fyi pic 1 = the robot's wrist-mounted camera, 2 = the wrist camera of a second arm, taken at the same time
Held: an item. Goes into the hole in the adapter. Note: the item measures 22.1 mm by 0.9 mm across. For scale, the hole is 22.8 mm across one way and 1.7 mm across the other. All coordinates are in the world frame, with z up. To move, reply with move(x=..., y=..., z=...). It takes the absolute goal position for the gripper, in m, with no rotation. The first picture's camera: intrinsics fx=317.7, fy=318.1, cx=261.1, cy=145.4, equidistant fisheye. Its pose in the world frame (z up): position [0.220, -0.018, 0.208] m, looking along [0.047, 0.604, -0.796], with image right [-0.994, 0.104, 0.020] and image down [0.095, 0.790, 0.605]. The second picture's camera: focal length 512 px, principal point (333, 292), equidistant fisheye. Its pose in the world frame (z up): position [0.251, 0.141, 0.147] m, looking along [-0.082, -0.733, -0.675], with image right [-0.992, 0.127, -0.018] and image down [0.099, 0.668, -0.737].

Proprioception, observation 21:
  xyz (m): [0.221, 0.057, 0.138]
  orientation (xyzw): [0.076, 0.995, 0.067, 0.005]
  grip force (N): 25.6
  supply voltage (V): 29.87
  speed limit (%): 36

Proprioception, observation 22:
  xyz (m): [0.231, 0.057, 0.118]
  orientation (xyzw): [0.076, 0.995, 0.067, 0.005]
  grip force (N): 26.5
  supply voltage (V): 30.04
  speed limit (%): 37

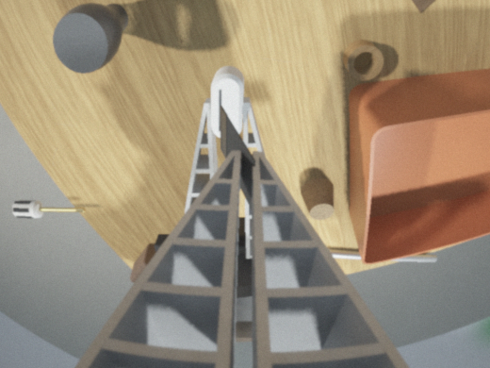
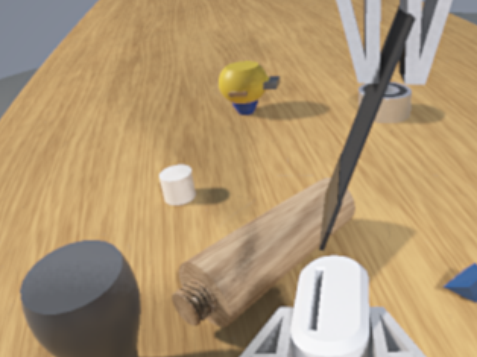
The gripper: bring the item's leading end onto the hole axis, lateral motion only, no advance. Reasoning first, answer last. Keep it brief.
Now at [0.231, 0.057, 0.118]
Move by [0.002, -0.001, 0.000]
x: 0.231 + 0.002 = 0.233
y: 0.057 - 0.001 = 0.056
z: 0.118 + 0.000 = 0.118
Answer: move(x=0.233, y=0.056, z=0.118)
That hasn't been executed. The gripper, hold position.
move(x=0.231, y=0.057, z=0.118)
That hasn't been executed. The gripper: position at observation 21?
[0.221, 0.057, 0.138]
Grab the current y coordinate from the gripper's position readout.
0.057
